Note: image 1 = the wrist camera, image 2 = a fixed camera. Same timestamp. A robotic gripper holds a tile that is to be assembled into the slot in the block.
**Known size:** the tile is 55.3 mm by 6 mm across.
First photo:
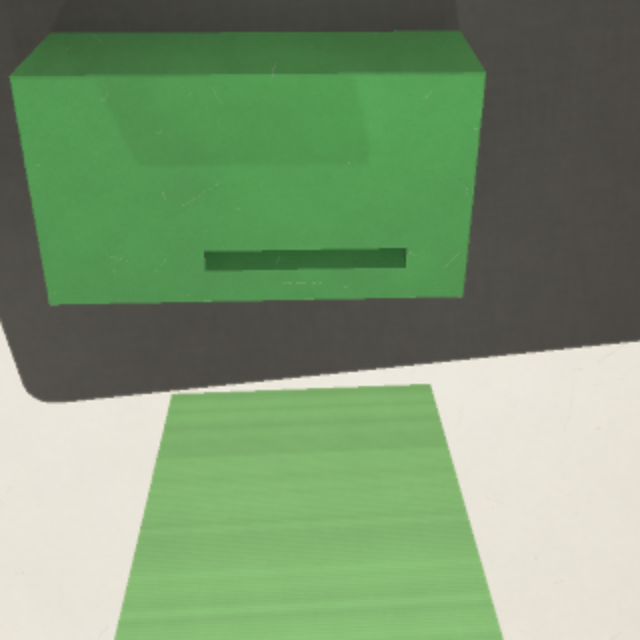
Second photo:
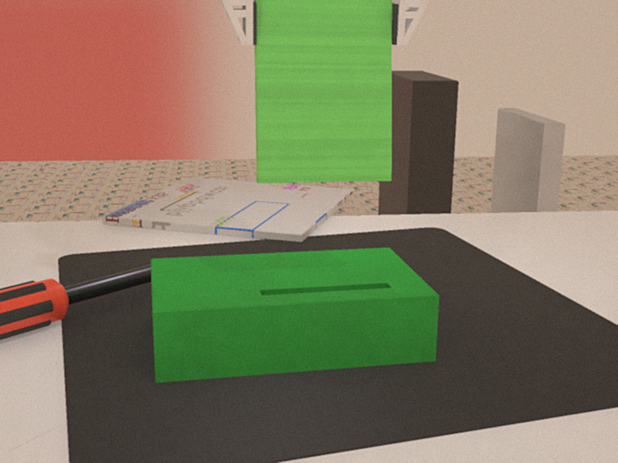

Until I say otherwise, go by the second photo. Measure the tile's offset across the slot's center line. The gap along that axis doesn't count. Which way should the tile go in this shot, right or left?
It should go right.
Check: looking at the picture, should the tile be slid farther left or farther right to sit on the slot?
Farther right
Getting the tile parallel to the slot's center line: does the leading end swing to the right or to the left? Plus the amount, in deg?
Left, 1 degree
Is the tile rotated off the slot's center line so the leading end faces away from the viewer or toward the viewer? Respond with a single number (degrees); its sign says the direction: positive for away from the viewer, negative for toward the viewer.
-9
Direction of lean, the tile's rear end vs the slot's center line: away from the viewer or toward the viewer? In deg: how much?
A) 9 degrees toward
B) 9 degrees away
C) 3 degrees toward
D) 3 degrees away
B
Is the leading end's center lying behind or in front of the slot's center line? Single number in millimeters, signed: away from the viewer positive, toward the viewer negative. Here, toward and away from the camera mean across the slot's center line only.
0
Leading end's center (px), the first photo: (302, 400)
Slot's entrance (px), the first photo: (306, 259)
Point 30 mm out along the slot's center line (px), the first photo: (307, 342)
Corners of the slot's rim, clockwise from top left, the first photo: (204, 251), (406, 248), (405, 267), (205, 271)
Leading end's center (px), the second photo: (324, 181)
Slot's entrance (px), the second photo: (326, 288)
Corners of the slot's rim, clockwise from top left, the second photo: (259, 290), (387, 282), (391, 287), (261, 295)
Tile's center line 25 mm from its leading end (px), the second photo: (324, 120)
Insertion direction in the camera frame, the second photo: [-0.01, 0.97, 0.26]
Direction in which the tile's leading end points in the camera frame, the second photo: [0.01, 0.99, 0.11]
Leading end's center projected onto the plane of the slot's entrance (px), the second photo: (322, 288)
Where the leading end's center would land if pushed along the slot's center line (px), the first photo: (301, 258)
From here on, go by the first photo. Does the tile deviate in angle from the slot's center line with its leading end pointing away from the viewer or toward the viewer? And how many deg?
Away, 9 degrees
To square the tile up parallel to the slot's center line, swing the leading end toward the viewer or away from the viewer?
Toward
